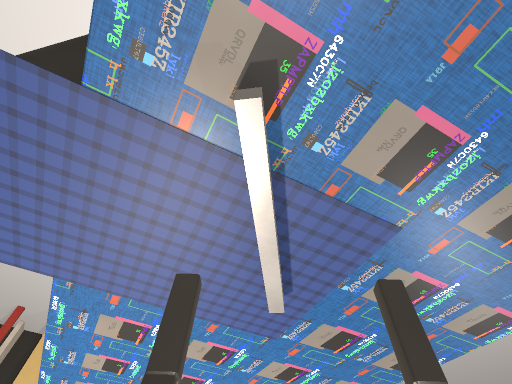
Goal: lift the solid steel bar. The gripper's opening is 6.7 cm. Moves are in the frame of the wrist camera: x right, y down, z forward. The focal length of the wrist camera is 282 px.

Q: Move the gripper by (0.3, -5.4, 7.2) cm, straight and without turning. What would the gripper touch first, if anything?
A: Nothing

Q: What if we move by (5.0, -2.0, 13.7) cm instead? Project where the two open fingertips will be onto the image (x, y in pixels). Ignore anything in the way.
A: (288, 208) and (365, 210)

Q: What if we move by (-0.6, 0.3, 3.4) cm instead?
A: (201, 264) and (333, 268)

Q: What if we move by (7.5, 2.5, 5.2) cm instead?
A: (348, 294) and (467, 297)

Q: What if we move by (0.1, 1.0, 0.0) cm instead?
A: (204, 305) and (378, 310)

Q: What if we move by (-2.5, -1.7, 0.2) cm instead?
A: (139, 234) and (308, 239)

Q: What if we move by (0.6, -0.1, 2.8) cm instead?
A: (225, 258) and (363, 262)

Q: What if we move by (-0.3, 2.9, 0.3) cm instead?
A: (194, 350) and (363, 356)
